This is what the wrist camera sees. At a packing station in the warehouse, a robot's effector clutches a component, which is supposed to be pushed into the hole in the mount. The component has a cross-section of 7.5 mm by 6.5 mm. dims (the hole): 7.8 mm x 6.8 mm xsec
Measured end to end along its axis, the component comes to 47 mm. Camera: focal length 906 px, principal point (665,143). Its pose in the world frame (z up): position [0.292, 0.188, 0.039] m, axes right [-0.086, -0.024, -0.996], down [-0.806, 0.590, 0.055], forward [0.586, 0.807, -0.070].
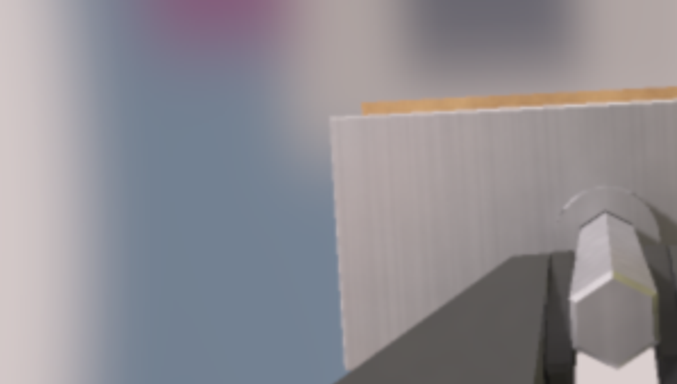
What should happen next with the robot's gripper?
It's lined up and straight, so guide it straight in.
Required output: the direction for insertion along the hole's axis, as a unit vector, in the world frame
[0.60, 0.80, 0.00]
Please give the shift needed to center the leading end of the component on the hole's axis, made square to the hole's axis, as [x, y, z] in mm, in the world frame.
[0.0, 0.0, 0.0]
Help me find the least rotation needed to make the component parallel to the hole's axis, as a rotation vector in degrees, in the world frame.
[0, 0, 0]
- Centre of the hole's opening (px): (607,240)
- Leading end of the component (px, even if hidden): (607,241)
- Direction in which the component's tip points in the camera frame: [-0.08, -0.02, 1.00]
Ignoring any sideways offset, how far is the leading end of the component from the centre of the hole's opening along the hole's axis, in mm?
Unclear from nearly end-on: roughly 0 to 9 mm. A side view would settle it.
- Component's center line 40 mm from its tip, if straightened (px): (611,304)
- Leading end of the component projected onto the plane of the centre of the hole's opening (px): (607,240)
